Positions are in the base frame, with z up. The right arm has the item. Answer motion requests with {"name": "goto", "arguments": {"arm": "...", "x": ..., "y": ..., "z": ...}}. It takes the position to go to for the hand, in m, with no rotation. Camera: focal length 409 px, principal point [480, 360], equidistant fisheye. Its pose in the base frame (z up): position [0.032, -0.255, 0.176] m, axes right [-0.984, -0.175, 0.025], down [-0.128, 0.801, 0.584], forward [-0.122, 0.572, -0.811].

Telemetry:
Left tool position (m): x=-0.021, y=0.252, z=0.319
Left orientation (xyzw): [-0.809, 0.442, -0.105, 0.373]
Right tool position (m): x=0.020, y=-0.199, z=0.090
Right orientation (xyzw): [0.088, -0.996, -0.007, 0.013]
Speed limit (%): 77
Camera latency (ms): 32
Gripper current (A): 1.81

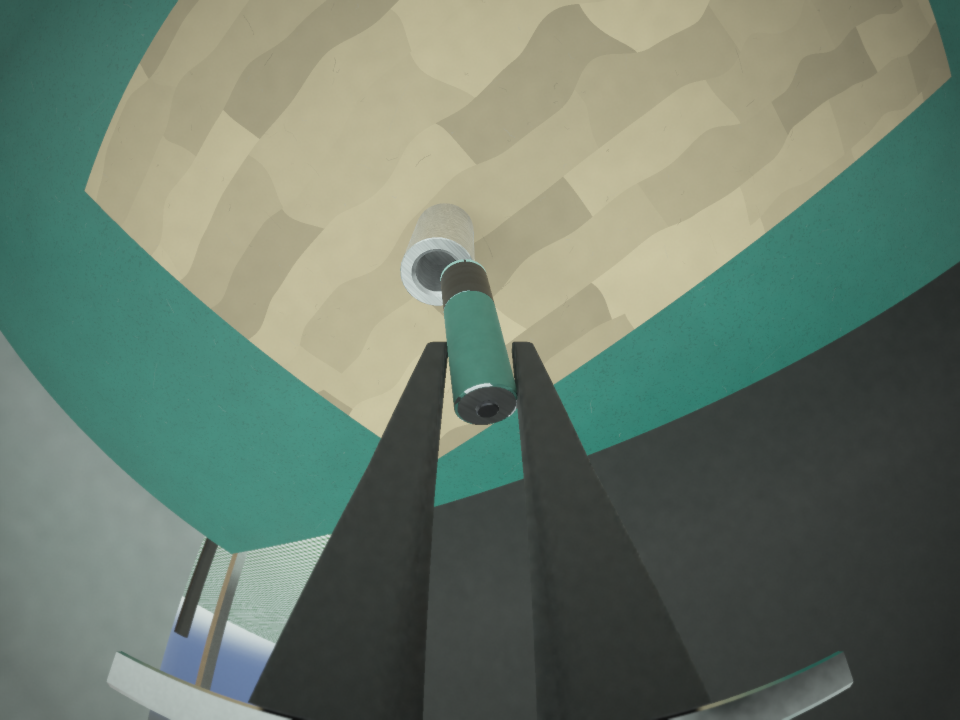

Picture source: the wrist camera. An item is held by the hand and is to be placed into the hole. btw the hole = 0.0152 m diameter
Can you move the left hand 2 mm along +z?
{"name": "goto", "arguments": {"arm": "left", "x": -0.021, "y": 0.252, "z": 0.321}}
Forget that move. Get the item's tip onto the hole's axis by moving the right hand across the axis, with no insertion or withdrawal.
{"name": "goto", "arguments": {"arm": "right", "x": 0.028, "y": -0.194, "z": 0.090}}
